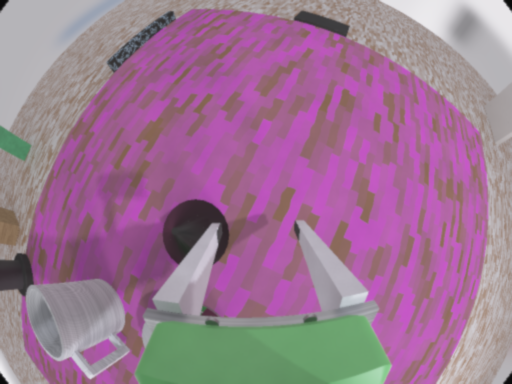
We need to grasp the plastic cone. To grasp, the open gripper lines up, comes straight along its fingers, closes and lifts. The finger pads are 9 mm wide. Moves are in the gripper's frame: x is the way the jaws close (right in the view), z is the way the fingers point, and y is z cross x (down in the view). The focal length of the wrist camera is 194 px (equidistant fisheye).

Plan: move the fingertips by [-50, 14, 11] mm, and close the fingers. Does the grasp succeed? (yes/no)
no

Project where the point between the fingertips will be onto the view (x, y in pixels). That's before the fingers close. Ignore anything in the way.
[203, 236]

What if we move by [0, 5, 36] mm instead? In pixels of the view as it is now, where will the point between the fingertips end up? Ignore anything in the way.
[257, 216]

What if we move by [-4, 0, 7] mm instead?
[253, 223]

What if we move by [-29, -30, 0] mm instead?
[218, 192]
